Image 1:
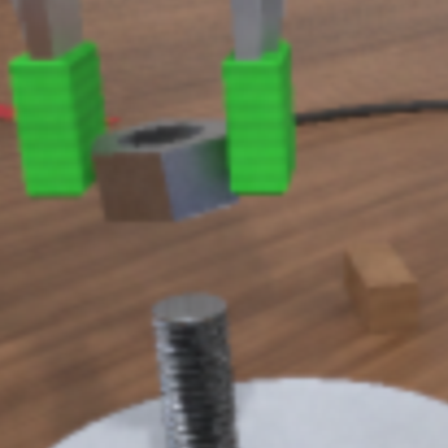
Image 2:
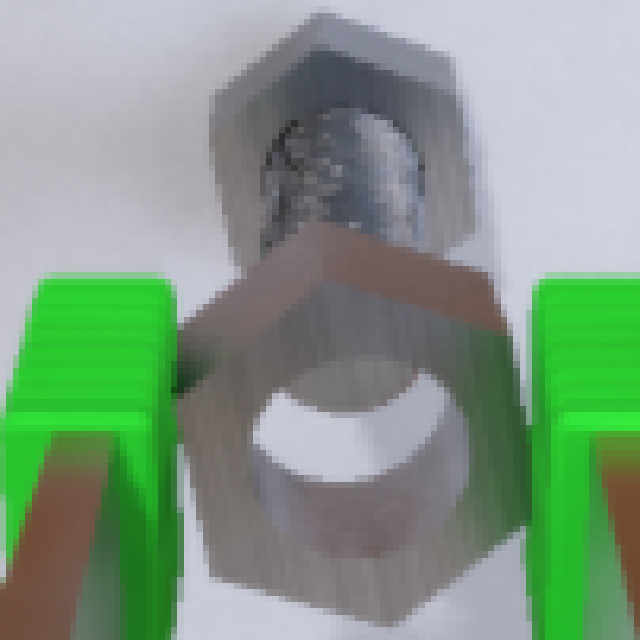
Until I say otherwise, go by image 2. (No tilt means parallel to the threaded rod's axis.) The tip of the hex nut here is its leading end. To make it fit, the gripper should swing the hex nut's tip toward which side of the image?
Right

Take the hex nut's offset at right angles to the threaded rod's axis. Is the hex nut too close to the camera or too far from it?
Too close

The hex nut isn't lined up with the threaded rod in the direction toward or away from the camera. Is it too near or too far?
Too near
